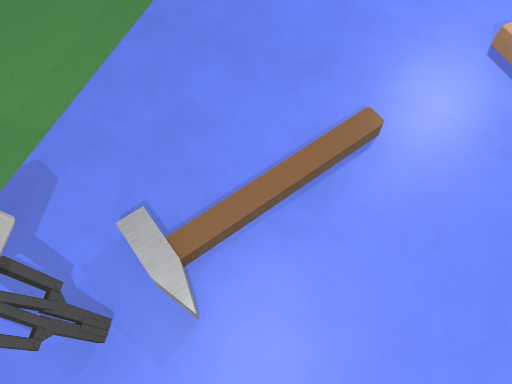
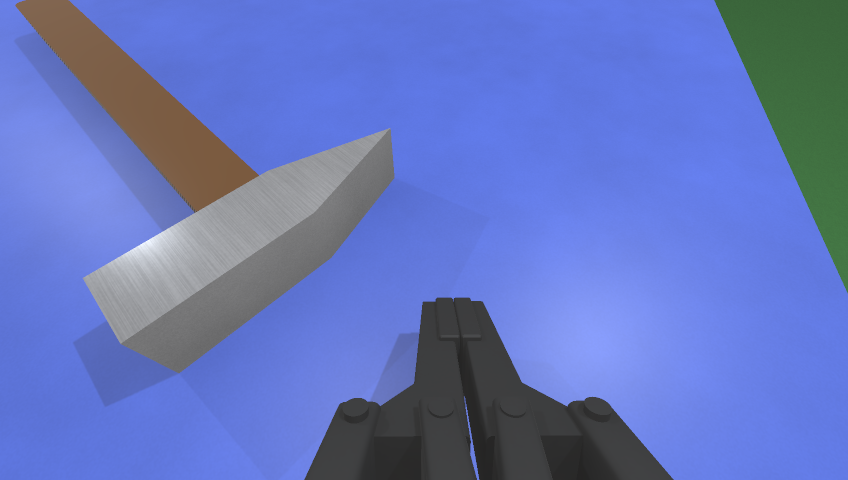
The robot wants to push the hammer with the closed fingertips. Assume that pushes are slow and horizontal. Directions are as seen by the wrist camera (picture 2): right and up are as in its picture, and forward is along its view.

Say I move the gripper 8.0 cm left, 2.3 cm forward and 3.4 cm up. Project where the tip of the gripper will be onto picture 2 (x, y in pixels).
(233, 219)

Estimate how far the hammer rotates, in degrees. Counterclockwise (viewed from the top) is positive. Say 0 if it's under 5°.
0
